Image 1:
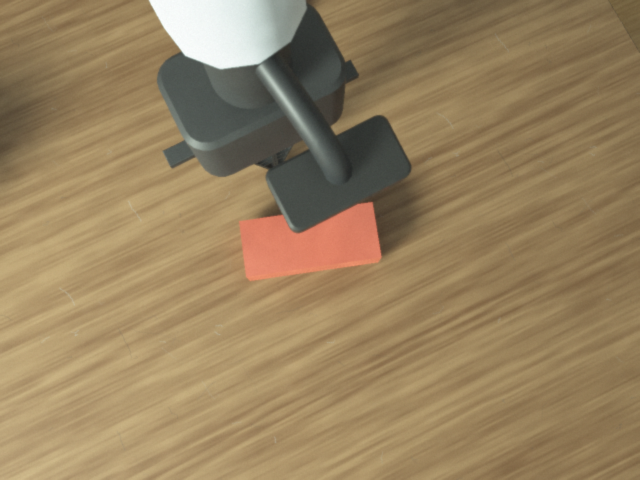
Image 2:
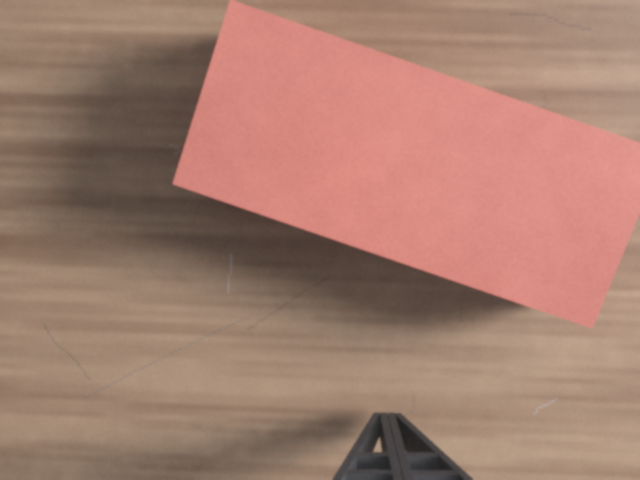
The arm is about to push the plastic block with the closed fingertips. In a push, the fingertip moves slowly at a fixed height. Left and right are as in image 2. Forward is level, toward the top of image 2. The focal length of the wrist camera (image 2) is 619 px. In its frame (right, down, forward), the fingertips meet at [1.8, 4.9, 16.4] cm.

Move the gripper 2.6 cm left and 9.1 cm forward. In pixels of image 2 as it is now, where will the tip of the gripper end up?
[287, 72]

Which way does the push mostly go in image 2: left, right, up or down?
up

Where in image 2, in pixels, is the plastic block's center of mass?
[408, 168]

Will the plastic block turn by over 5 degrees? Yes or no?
Yes
